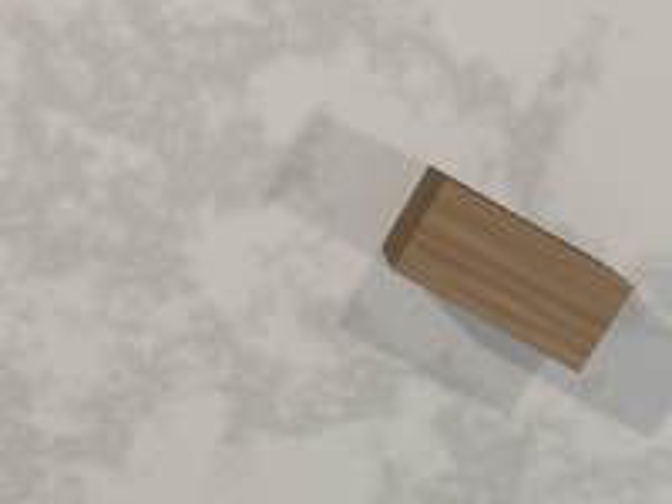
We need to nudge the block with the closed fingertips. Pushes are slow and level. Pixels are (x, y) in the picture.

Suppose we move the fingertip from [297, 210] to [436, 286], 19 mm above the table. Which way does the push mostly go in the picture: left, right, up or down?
right

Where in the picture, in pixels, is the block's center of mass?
[502, 265]

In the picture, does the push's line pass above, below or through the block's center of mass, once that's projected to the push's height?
Below it

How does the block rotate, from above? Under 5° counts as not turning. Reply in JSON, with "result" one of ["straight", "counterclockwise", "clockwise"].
{"result": "counterclockwise"}
